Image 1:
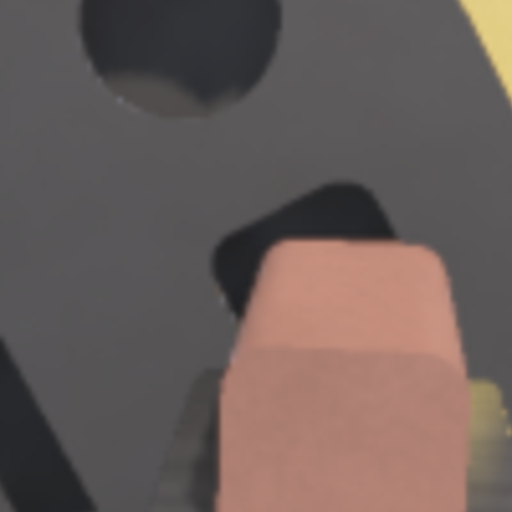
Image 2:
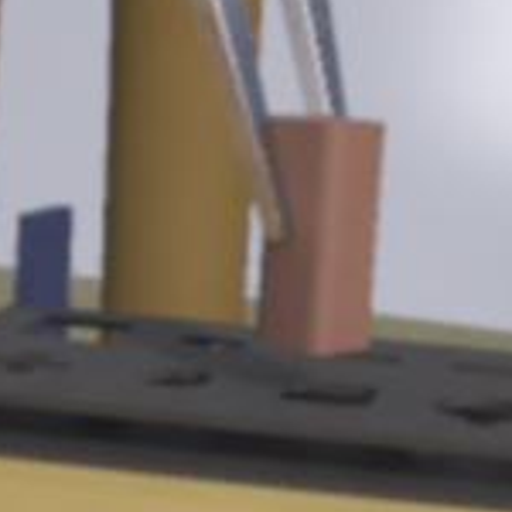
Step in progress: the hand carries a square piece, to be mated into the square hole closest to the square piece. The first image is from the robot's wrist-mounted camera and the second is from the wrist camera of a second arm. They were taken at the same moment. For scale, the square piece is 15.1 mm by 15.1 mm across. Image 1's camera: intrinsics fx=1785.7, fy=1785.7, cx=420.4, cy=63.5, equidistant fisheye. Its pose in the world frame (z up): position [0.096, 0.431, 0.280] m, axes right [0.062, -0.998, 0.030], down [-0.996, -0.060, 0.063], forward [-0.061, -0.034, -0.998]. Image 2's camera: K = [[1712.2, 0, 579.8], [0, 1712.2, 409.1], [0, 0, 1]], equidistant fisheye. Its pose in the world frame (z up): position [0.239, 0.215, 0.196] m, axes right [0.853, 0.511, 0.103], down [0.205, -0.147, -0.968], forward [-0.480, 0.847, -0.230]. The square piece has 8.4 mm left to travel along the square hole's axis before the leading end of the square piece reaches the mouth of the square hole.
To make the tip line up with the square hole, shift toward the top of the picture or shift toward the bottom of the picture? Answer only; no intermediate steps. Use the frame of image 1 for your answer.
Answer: Up
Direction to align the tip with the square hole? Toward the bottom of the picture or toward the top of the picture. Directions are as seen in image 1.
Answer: Up
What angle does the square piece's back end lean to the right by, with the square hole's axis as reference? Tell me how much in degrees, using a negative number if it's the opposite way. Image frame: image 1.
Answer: 0
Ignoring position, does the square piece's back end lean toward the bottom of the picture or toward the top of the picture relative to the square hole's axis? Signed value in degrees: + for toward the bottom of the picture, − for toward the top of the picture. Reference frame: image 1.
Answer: 1
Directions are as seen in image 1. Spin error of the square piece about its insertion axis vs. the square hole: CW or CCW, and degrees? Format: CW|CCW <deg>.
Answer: CW 30
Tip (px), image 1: (351, 333)
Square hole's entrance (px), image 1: (320, 290)
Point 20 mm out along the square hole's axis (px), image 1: (313, 341)
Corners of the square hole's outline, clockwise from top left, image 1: (195, 250), (360, 166), (445, 329), (281, 411)
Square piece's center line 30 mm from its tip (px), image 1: (344, 437)
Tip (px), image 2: (312, 343)
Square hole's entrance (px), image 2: (327, 392)
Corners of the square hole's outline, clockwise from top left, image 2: (288, 377), (380, 387), (368, 408), (271, 398)
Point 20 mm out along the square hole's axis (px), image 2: (336, 273)
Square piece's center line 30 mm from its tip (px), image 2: (324, 160)
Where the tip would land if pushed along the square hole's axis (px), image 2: (308, 392)
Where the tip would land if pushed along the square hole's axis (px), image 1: (351, 312)
